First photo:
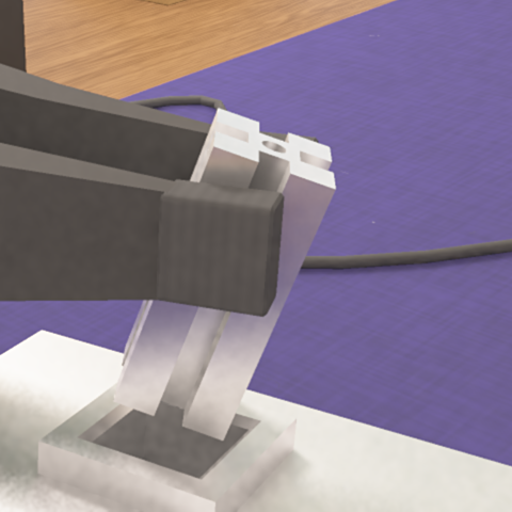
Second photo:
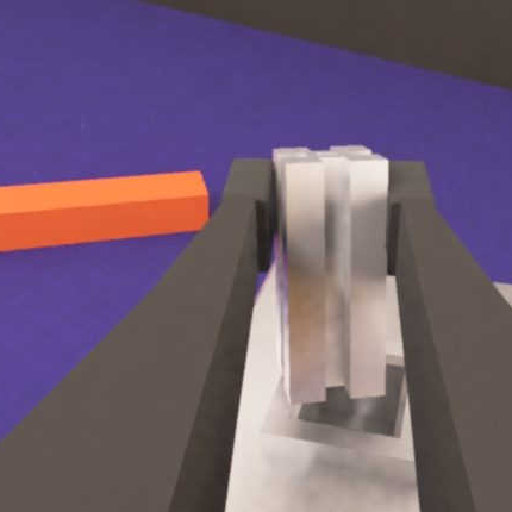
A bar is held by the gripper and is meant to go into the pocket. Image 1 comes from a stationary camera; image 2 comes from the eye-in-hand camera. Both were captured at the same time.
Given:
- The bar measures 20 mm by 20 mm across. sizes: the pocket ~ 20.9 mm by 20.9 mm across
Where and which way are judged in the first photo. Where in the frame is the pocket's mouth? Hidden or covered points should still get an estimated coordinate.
x=170, y=429
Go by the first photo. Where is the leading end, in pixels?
x=172, y=391
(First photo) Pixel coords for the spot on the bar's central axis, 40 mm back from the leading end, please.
x=253, y=197
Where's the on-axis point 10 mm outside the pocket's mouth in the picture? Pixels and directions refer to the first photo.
x=173, y=378
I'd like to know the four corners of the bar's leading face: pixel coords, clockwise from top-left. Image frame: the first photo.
x=125, y=346, x=226, y=382, x=223, y=440, x=113, y=401
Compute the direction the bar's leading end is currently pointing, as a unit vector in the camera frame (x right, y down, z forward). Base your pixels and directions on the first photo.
[-0.30, 0.86, 0.41]
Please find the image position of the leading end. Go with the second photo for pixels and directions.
x=328, y=376
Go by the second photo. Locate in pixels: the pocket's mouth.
x=353, y=386
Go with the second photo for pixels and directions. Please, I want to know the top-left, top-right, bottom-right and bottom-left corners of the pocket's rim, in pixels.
x=319, y=348, x=405, y=361, x=393, y=431, x=296, y=414
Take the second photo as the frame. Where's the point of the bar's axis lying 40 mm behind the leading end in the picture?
x=327, y=198
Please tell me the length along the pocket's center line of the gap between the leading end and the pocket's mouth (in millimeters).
4 mm
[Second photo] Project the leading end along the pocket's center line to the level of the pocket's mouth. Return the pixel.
x=328, y=391
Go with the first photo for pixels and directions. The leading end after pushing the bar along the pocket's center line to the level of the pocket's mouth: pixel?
x=170, y=413
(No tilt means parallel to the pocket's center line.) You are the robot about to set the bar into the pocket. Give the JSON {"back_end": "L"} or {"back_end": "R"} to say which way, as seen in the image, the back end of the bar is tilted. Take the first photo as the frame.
{"back_end": "R"}
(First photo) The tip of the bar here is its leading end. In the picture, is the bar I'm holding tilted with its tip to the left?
Yes
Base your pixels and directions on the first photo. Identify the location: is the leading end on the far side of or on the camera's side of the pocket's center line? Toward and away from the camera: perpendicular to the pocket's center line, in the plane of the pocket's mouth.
far side
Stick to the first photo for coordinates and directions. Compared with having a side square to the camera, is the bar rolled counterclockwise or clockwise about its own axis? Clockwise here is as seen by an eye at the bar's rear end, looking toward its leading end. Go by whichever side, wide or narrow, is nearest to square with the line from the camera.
counterclockwise
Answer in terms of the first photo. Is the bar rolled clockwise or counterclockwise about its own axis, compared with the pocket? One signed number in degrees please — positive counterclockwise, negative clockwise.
24
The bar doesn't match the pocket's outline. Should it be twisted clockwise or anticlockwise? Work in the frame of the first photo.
clockwise
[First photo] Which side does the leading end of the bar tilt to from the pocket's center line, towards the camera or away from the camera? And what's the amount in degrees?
away, 4°
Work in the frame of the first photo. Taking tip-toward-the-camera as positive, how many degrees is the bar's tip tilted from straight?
-4 degrees
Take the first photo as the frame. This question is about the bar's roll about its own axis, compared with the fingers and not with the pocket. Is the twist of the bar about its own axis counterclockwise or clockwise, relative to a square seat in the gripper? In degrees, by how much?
counterclockwise, 12°
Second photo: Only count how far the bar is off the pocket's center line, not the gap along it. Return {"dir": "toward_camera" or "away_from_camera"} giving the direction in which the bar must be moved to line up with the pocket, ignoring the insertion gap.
{"dir": "away_from_camera"}
